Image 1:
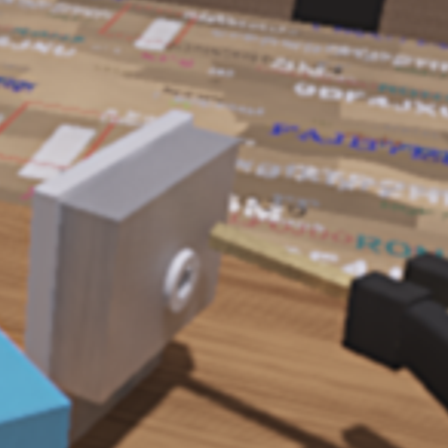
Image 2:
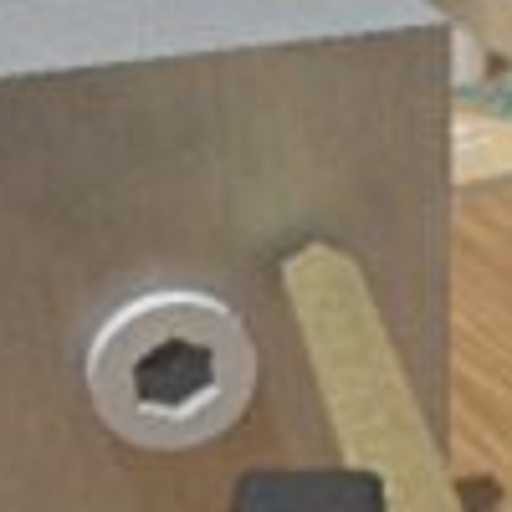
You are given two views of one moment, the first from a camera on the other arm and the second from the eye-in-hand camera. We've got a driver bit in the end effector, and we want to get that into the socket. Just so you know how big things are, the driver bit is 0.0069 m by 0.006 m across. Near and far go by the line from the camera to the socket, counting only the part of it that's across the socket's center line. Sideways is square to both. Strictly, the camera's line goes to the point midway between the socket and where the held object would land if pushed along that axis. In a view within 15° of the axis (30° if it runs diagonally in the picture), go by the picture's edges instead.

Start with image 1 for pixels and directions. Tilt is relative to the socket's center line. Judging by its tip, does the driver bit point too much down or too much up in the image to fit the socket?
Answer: up
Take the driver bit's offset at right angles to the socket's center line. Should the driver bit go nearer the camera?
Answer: Yes
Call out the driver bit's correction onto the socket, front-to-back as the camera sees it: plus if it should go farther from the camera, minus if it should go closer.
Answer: -7.9 mm
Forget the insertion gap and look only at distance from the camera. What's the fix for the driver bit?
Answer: Move it toward the camera.
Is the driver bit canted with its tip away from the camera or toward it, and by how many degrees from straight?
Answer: Tip away from the camera, 7.2°
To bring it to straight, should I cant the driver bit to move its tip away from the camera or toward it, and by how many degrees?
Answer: Tip toward the camera, 7.2°
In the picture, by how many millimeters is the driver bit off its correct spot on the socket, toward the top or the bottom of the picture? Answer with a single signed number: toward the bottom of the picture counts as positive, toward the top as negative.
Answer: -11.9 mm
